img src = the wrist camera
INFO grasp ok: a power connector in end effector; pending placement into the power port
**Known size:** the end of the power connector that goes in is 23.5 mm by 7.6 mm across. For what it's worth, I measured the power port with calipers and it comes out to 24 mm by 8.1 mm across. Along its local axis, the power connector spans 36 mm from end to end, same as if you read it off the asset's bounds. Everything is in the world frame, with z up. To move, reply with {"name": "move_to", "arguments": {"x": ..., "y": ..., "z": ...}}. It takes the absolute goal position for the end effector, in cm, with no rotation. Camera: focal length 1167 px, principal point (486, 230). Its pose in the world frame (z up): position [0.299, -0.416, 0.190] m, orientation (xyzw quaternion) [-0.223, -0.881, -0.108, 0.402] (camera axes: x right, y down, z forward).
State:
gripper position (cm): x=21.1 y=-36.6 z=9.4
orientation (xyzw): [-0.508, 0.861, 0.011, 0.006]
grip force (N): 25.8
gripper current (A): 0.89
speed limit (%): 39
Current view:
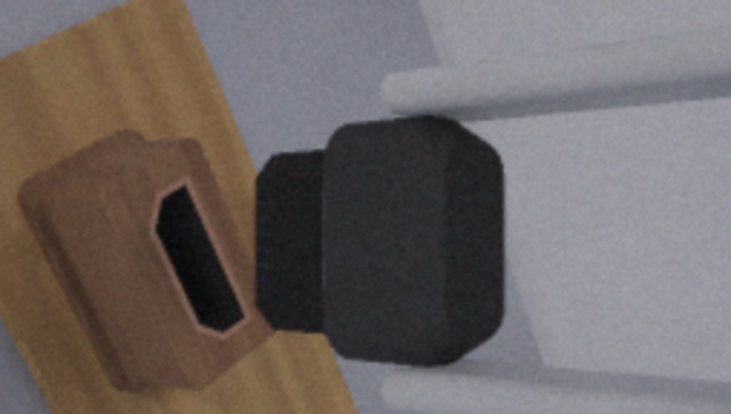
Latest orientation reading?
[-0.508, 0.861, 0.011, 0.006]

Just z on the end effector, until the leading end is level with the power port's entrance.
{"name": "move_to", "arguments": {"x": 21.1, "y": -36.6, "z": 6.6}}
